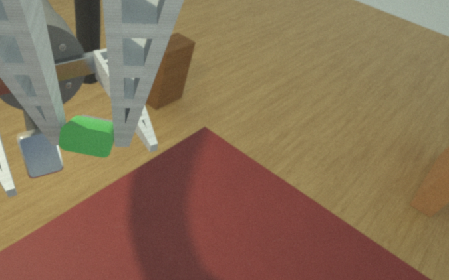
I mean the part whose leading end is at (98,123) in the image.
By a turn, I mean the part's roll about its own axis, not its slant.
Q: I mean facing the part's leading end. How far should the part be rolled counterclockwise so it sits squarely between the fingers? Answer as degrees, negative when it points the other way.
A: -10

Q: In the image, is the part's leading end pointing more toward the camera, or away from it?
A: away

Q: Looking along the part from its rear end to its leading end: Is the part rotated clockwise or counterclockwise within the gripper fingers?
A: clockwise

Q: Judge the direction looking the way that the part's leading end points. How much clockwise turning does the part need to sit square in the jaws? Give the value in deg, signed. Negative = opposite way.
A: -10
